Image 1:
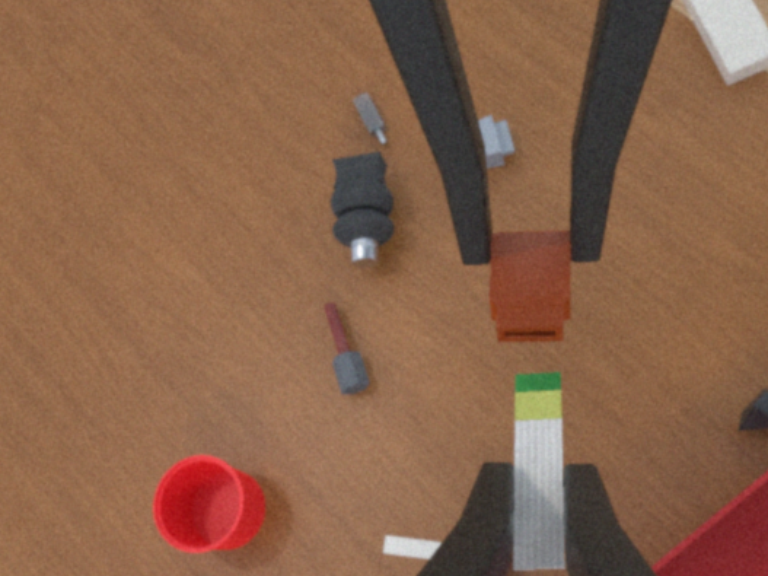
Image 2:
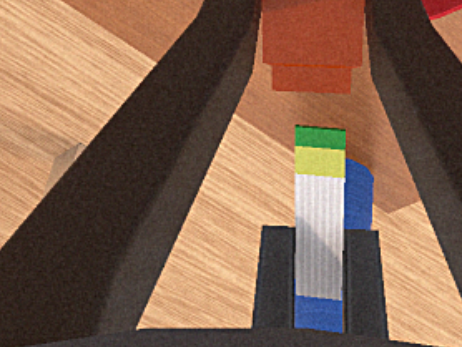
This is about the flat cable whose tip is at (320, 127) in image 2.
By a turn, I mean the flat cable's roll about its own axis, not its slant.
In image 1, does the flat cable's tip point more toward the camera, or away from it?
Away
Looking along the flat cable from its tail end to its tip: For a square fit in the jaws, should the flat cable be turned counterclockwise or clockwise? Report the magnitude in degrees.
Clockwise, 6 degrees
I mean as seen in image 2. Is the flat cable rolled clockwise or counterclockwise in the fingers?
Clockwise
